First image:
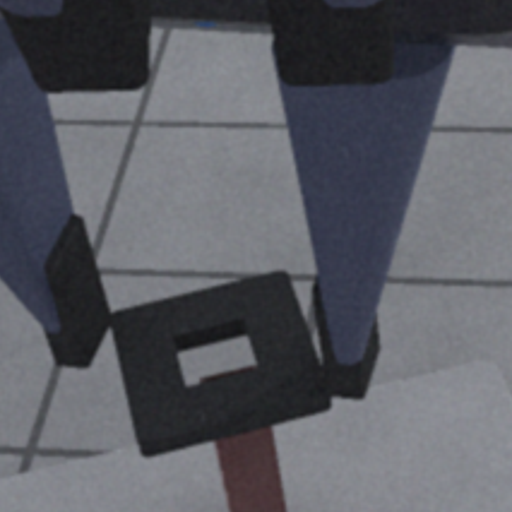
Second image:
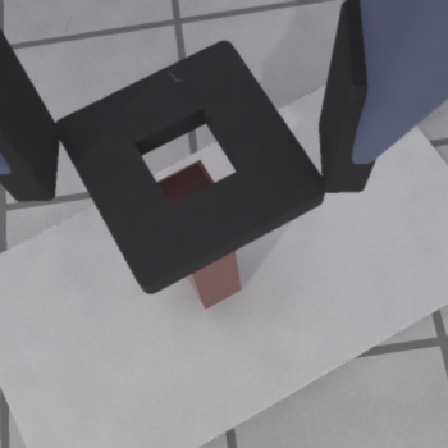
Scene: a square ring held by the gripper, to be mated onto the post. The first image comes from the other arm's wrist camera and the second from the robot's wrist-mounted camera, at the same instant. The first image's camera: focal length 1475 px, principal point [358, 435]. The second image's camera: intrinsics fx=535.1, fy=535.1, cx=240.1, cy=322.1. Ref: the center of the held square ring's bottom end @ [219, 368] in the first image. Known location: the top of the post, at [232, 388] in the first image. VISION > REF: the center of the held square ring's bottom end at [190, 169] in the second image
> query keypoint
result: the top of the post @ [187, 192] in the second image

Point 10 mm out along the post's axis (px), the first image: [225, 351]
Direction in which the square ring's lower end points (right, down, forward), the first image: [0.09, 0.66, 0.74]
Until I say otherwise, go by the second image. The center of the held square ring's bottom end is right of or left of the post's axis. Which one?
Right
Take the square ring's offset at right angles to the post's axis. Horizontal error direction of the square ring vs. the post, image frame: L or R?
R
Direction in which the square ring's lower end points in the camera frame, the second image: [0.02, 0.26, 0.97]
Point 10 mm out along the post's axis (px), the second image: [178, 161]
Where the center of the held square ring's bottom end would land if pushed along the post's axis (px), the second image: [195, 187]
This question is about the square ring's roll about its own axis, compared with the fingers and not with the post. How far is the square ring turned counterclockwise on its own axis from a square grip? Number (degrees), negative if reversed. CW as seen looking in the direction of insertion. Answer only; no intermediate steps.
28
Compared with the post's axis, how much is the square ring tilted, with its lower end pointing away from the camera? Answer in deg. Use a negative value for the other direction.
2
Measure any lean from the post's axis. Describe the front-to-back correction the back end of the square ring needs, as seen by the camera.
Leaning away from the camera
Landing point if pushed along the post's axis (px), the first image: [224, 391]
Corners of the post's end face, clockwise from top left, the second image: [154, 184], [197, 162], [220, 199], [176, 223]
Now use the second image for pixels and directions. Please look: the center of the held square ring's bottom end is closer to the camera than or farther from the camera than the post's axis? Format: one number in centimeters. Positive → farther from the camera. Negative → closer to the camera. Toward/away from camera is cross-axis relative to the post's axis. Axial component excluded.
0.1
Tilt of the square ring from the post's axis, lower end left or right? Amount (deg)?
1° left
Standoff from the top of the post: 0.6 cm
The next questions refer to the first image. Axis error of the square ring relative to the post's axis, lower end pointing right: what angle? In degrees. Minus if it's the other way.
1
